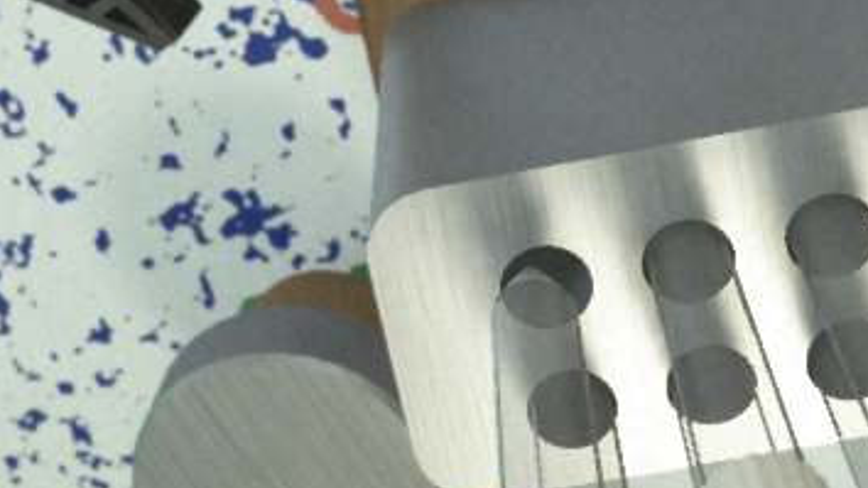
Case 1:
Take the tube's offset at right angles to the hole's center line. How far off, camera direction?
2 mm too close to the camera.
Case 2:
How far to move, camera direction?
2 mm away from the camera.
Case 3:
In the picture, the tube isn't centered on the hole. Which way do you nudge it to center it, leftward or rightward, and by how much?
Rightward, 2 mm
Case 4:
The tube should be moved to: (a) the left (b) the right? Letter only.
b
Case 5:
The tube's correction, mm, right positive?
2 mm
